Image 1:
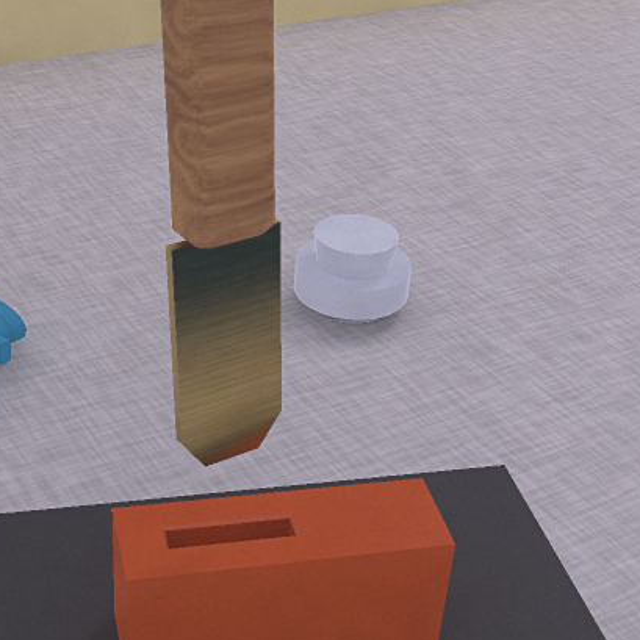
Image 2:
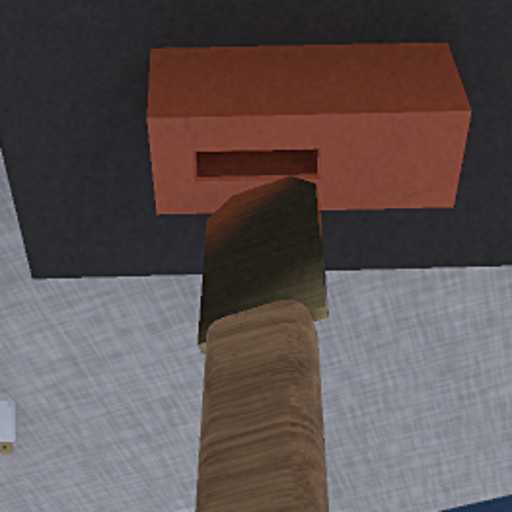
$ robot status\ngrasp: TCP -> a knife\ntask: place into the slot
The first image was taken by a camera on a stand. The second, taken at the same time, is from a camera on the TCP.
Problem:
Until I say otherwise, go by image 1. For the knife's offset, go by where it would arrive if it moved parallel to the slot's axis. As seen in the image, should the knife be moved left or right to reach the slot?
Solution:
Right
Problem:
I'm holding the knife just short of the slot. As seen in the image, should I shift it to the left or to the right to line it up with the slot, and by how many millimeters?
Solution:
To the right, 0.7 mm
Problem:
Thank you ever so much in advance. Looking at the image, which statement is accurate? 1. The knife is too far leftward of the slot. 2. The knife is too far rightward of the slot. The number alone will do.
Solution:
1
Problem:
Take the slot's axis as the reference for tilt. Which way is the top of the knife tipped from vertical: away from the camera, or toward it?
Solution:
away
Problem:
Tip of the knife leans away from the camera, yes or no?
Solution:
No
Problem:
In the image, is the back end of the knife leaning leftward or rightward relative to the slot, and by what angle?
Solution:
Leftward, 3.5°
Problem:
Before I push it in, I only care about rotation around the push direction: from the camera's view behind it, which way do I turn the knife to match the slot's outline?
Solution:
Clockwise
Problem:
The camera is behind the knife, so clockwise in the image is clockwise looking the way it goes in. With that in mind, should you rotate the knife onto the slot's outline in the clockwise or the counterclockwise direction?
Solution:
Rotate it in the clockwise direction.
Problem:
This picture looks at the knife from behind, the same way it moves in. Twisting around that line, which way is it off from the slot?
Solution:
Counterclockwise.
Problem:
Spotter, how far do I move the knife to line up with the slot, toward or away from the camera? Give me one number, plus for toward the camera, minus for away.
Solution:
+4.6 mm
